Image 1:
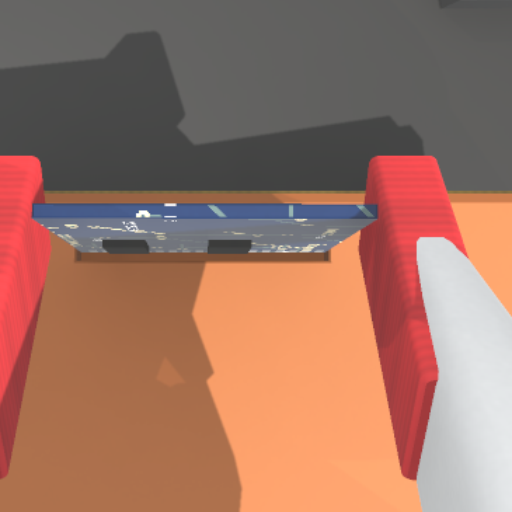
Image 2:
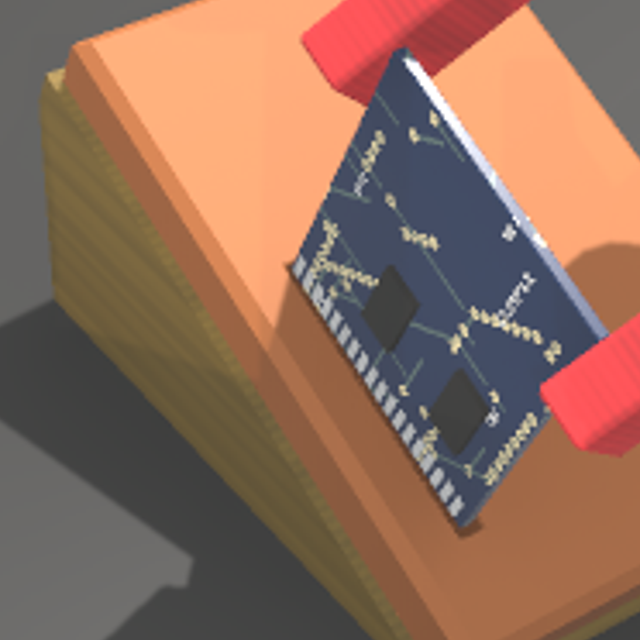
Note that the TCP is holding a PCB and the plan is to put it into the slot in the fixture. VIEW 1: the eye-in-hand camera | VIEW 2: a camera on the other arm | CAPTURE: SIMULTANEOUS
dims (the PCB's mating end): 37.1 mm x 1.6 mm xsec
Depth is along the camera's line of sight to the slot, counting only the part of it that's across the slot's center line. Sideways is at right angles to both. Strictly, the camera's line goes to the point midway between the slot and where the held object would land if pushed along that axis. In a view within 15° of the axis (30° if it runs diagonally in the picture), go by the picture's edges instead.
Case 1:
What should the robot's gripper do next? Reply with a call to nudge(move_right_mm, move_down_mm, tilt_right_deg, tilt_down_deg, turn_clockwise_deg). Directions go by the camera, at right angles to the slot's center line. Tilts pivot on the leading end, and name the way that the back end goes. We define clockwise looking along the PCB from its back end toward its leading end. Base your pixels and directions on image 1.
nudge(-0.1, 0.5, 0, 0, 0)
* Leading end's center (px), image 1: (203, 247)
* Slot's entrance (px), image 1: (202, 250)
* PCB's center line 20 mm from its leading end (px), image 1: (203, 234)
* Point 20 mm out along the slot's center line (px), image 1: (202, 238)
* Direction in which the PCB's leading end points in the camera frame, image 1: [-0.01, 0.19, 0.98]
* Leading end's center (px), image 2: (378, 393)
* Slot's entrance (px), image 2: (381, 392)
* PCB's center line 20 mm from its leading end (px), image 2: (428, 309)
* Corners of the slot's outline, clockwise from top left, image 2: (285, 265), (306, 256), (483, 526), (461, 537)
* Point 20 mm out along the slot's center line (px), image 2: (432, 309)
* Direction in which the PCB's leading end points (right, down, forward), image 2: [-0.21, 0.51, 0.84]
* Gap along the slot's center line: 0 mm
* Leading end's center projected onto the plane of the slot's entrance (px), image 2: (378, 394)
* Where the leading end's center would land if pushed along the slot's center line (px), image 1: (203, 247)
